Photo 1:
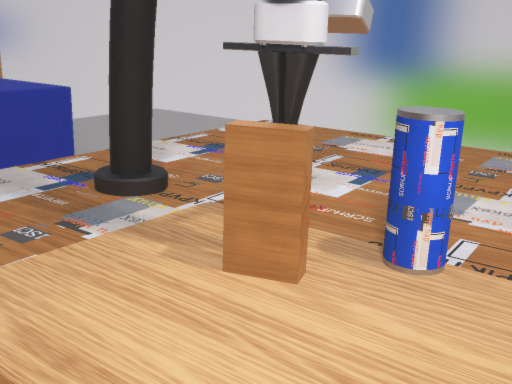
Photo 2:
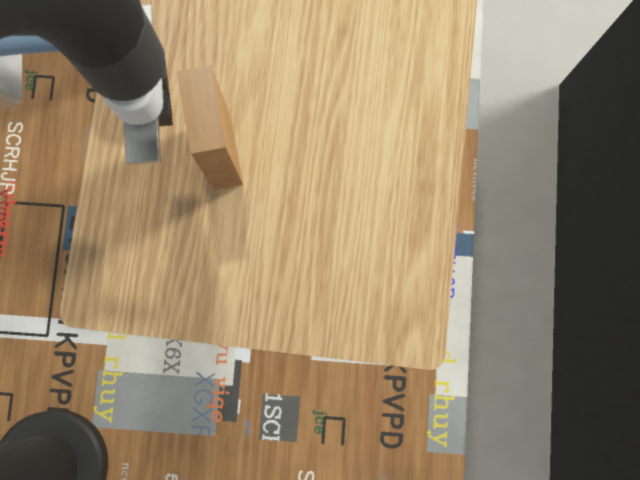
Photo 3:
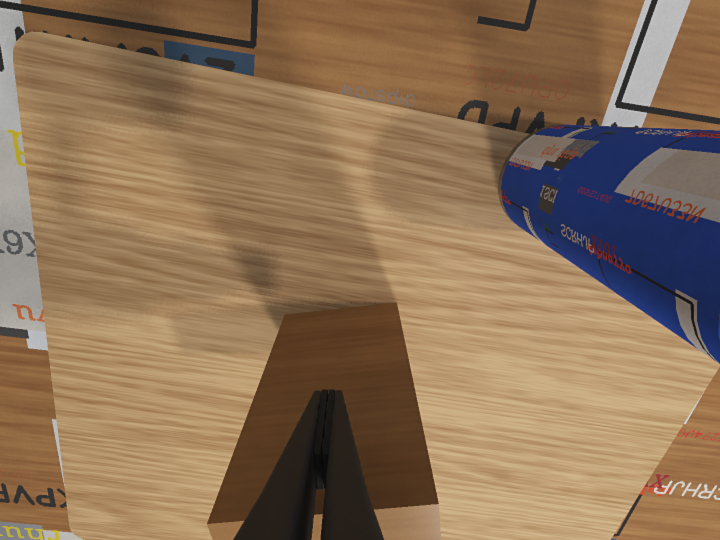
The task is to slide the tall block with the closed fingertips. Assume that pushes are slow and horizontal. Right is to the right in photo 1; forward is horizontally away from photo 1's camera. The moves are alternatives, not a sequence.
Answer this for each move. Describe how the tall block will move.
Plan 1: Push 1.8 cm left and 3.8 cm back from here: It starts to tip over.
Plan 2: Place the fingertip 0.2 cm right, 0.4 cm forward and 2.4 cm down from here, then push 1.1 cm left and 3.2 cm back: It starts to tip over.
